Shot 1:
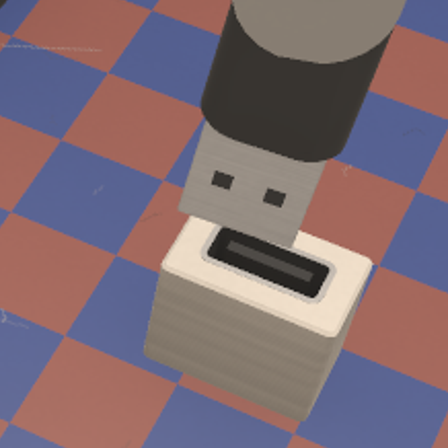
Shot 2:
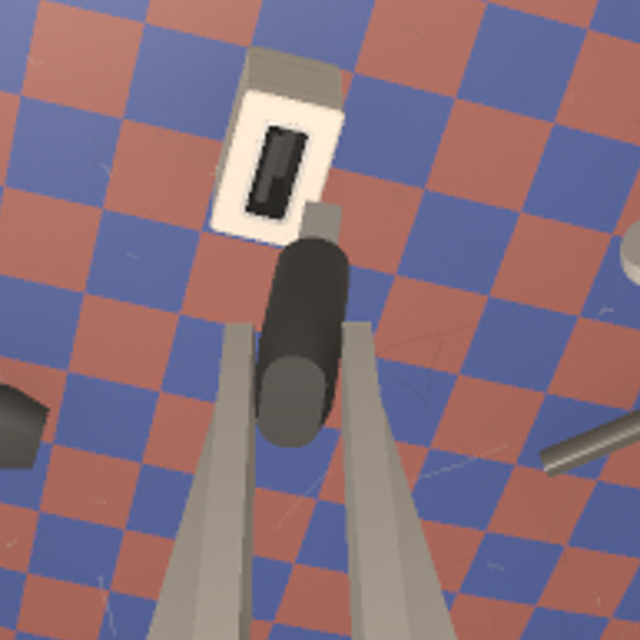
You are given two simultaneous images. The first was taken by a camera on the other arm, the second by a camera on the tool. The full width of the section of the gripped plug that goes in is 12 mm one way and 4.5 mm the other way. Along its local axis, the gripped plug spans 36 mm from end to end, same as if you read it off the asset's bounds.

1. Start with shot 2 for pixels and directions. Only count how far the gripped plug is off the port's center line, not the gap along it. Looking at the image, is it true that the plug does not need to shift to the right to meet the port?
Yes
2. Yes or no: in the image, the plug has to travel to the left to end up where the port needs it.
Yes
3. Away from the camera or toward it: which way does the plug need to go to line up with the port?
toward
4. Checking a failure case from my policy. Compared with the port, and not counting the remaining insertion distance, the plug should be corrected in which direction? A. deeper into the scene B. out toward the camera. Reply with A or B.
B
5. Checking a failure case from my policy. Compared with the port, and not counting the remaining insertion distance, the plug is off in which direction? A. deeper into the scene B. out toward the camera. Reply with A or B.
A
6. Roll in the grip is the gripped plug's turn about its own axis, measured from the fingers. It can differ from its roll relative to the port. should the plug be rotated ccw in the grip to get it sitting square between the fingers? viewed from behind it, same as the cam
yes
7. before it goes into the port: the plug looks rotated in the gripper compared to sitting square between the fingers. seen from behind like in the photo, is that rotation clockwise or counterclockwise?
clockwise
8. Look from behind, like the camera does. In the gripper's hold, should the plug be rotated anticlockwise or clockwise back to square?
It should be rotated anticlockwise by 7.7 degrees.
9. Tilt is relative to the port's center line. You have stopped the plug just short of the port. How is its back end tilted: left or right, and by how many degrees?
Left, 5.0°
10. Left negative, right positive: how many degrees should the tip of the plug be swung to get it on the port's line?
-5.0°
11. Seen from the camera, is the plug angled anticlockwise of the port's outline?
Yes
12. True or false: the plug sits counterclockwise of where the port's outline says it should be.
True.
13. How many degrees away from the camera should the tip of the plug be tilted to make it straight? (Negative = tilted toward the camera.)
-4.4°
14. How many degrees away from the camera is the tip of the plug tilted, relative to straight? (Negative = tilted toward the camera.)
4.4°
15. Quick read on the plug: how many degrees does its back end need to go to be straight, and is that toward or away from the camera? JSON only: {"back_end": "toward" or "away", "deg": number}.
{"back_end": "away", "deg": 4.4}
